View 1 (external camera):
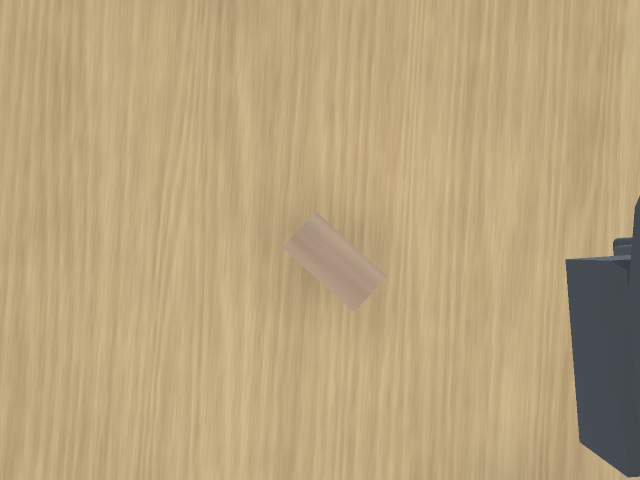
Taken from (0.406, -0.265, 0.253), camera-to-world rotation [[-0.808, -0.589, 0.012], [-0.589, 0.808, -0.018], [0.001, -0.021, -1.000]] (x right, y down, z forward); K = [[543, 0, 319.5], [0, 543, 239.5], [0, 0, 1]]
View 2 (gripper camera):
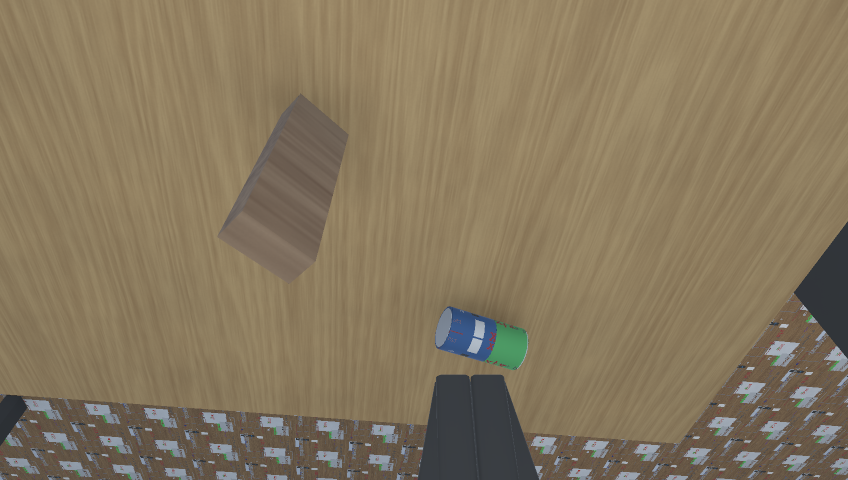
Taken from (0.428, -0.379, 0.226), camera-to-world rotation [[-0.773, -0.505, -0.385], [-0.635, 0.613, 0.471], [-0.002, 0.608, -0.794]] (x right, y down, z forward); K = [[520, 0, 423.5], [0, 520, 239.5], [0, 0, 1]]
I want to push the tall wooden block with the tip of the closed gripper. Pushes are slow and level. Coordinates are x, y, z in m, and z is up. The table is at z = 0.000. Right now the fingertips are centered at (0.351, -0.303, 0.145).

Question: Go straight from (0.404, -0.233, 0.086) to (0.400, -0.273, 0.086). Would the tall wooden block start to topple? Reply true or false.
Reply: true

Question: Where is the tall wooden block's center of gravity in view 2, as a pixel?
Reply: (295, 175)
